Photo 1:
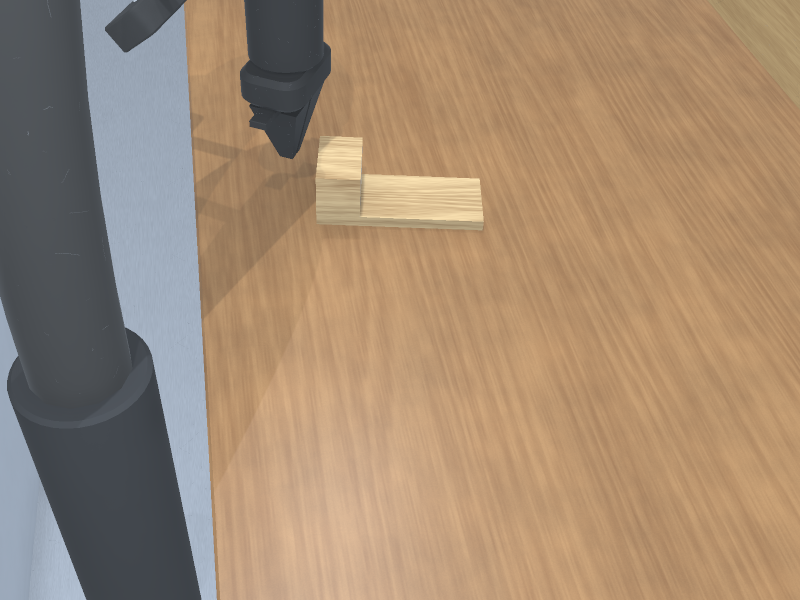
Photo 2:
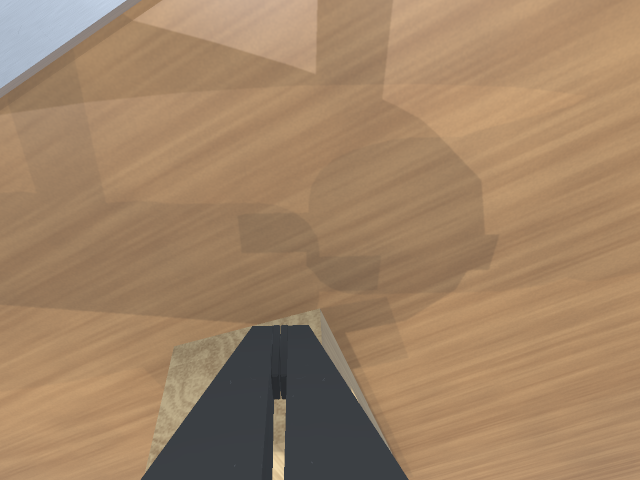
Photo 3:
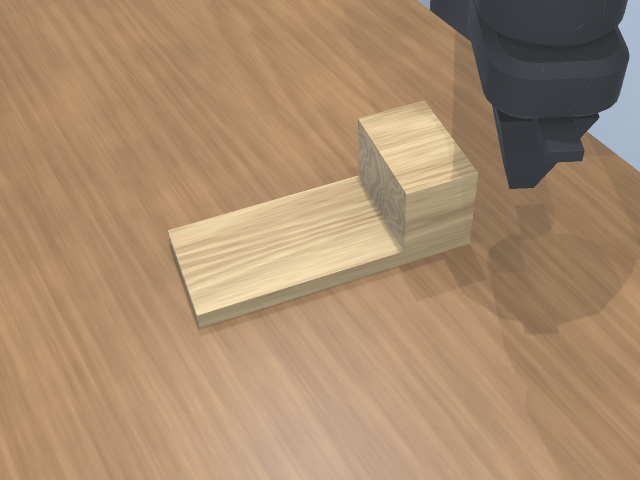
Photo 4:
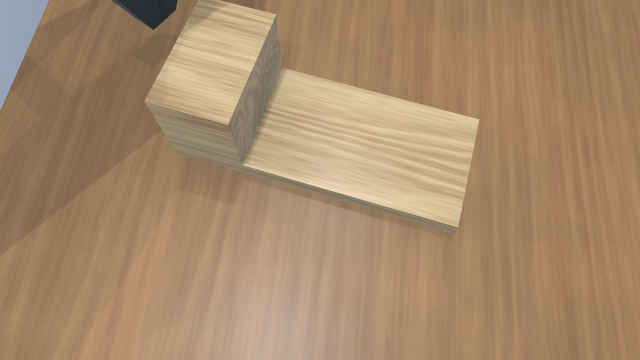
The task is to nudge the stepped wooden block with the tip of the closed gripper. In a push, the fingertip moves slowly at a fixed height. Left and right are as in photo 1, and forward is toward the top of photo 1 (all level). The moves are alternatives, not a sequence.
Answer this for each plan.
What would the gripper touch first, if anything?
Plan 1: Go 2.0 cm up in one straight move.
Nothing
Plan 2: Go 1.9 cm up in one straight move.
Nothing
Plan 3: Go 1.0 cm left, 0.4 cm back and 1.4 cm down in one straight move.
Nothing
